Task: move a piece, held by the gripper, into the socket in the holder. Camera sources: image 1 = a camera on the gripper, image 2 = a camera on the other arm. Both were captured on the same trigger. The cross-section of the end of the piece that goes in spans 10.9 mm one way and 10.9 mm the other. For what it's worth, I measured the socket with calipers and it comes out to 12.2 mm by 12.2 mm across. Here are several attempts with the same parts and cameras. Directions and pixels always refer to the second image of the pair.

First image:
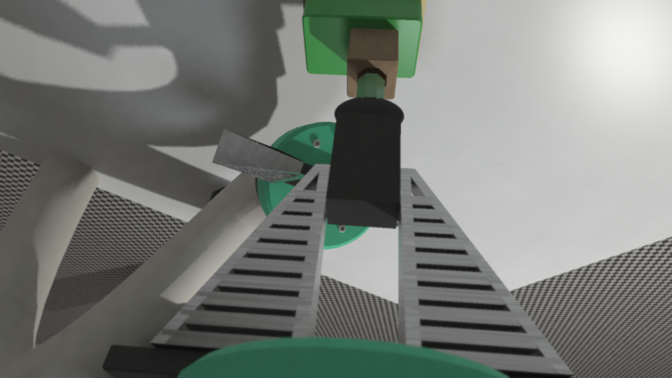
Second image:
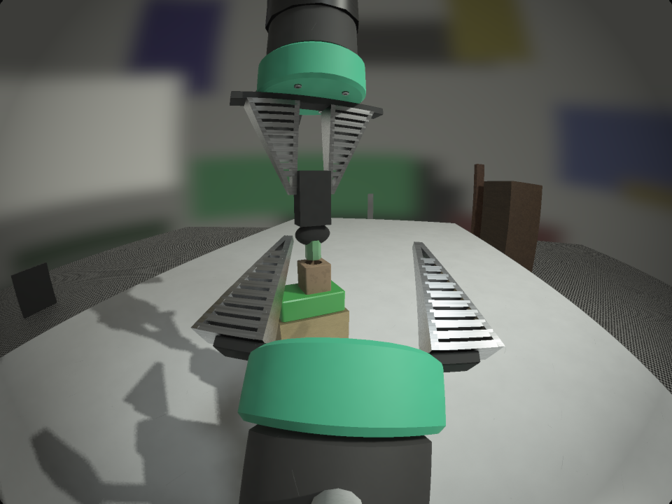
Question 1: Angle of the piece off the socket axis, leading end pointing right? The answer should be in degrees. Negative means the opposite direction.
0

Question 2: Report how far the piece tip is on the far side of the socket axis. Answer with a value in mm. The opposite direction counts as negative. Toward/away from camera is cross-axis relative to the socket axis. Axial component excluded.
0.4

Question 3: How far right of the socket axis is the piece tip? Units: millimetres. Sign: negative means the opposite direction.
-0.2

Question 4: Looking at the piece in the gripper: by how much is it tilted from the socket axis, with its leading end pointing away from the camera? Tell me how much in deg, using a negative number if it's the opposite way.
0
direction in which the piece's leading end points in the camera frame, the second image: [0.00, 0.97, 0.25]
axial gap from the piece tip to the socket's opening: 2.7 mm

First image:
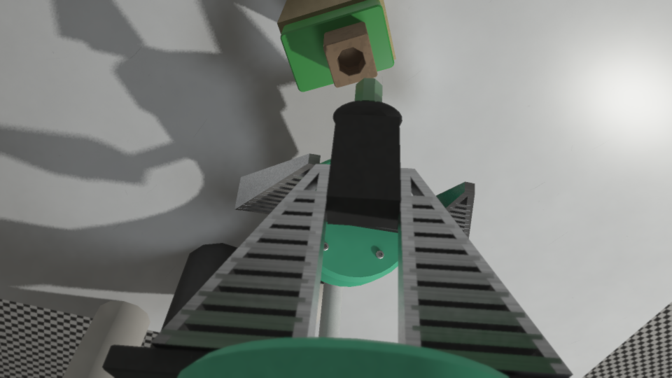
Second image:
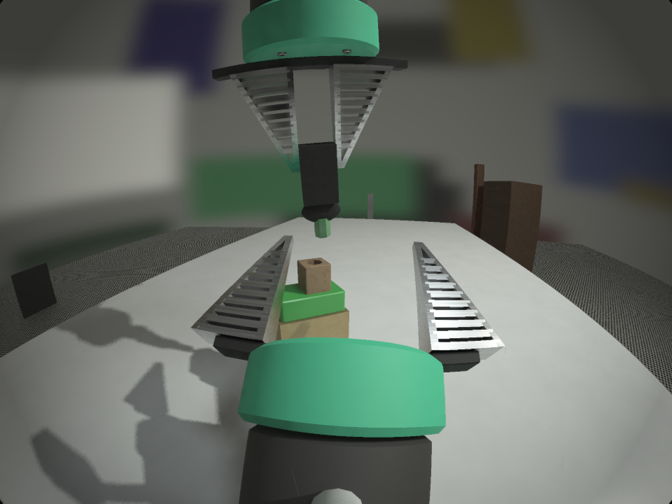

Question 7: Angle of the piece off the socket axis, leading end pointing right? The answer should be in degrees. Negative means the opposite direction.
4

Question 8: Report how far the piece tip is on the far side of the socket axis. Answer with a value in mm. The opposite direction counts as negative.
-3.5

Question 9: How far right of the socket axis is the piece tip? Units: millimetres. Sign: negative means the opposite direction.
7.1

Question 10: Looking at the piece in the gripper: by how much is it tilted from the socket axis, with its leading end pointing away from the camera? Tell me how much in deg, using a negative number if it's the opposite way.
16
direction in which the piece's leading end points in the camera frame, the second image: [0.04, 0.86, 0.52]
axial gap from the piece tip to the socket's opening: 21.5 mm

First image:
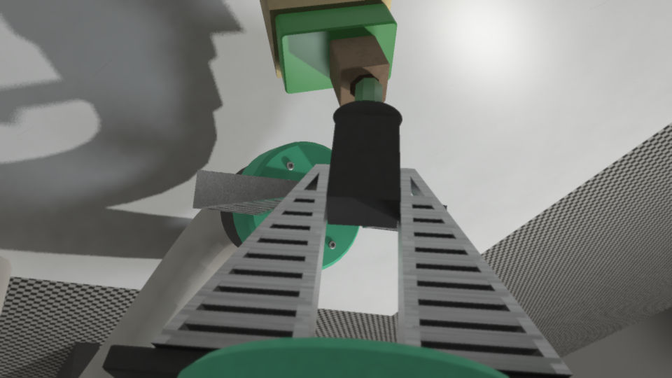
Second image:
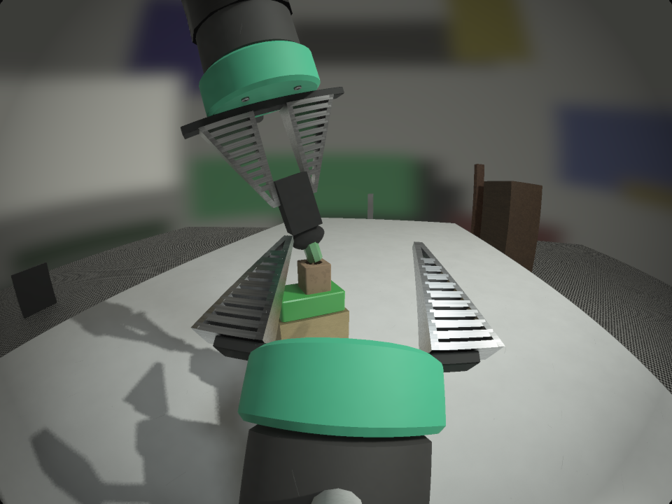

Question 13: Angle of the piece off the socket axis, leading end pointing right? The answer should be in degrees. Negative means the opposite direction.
16

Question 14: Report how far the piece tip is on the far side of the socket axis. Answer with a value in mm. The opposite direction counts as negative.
0.8

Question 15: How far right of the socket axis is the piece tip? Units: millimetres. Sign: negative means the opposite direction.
1.3

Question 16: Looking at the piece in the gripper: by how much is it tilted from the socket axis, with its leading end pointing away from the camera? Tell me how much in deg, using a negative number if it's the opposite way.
6
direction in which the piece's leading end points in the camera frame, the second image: [0.27, 0.89, 0.36]
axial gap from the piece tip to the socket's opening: 1.7 mm

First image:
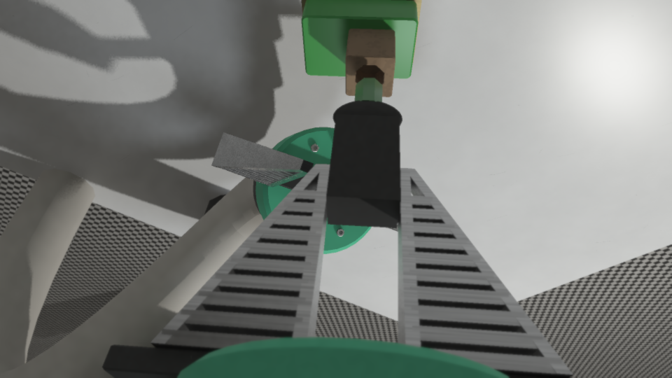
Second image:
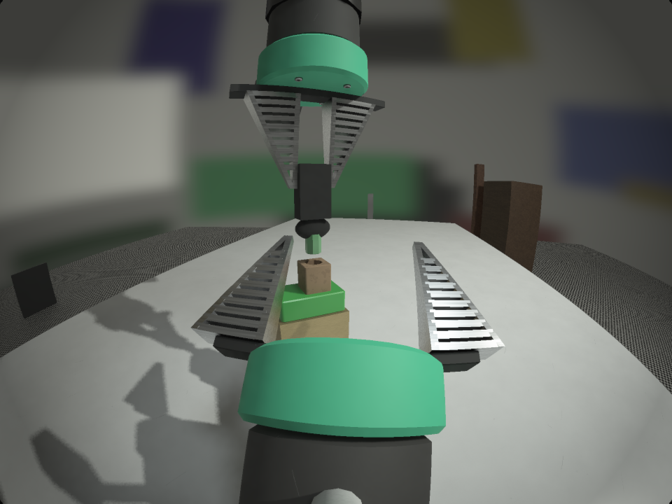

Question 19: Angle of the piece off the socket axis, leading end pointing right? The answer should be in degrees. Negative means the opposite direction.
0

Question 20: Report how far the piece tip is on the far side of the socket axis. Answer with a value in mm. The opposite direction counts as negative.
0.0

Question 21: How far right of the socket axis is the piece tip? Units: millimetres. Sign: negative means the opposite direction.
0.0

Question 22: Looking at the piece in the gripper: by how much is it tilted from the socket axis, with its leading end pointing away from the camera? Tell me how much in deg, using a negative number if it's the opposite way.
0
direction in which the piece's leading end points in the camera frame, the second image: [0.00, 0.97, 0.25]
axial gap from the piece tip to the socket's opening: 7.4 mm

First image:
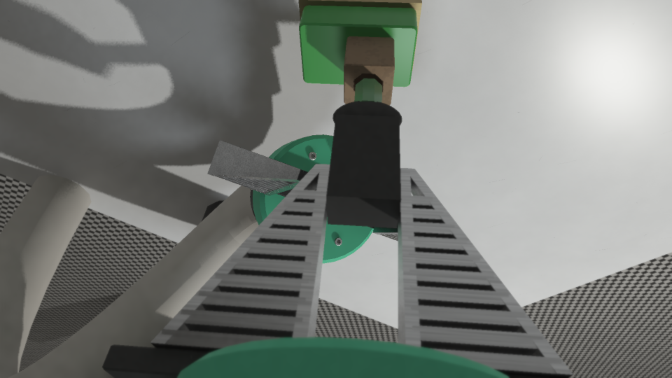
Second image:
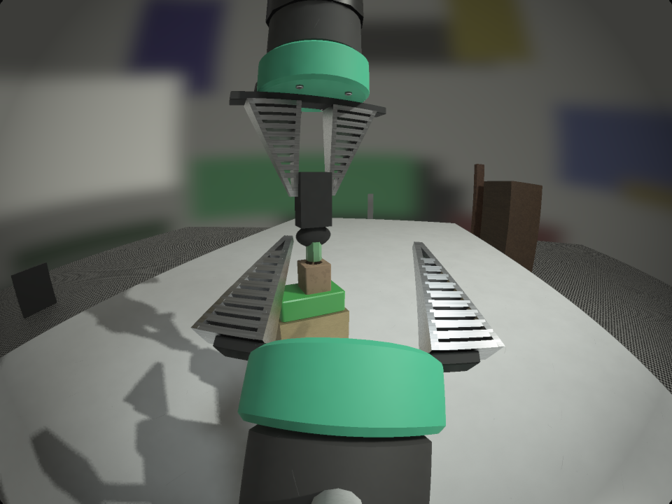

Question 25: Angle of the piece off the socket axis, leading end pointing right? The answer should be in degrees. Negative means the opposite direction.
0

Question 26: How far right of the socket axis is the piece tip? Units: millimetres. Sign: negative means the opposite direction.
0.3

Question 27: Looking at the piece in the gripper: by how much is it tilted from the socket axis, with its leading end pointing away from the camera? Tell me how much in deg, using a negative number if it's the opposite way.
0
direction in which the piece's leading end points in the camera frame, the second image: [0.00, 0.97, 0.25]
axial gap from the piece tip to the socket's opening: 1.7 mm
